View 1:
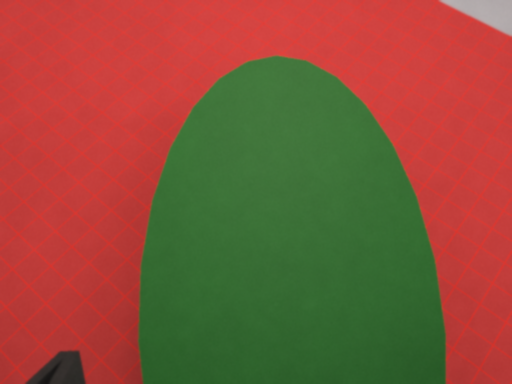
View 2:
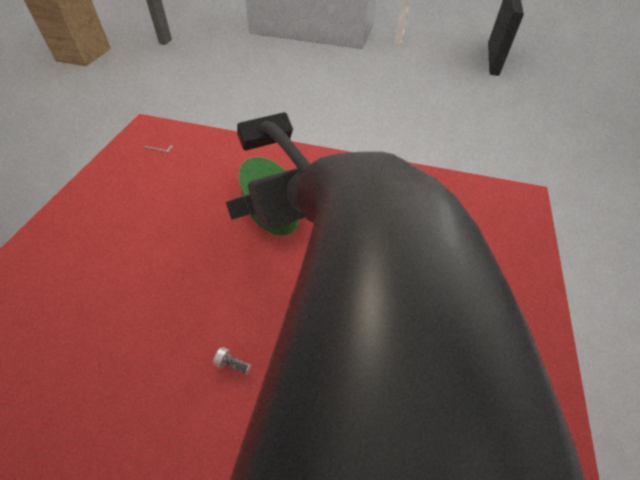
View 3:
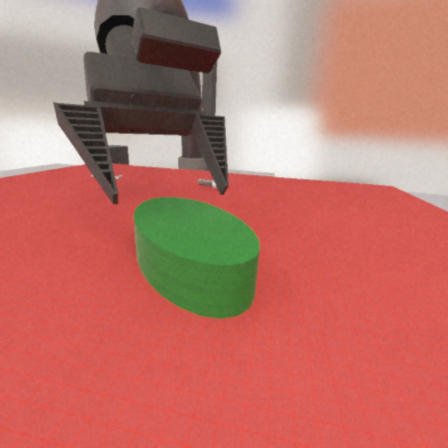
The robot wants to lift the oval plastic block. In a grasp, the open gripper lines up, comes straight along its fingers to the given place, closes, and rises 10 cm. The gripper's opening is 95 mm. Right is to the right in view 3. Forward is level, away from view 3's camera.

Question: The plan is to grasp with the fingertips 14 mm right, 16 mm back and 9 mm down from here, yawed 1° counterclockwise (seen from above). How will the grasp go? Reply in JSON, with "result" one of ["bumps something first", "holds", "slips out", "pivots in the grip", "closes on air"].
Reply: {"result": "slips out"}
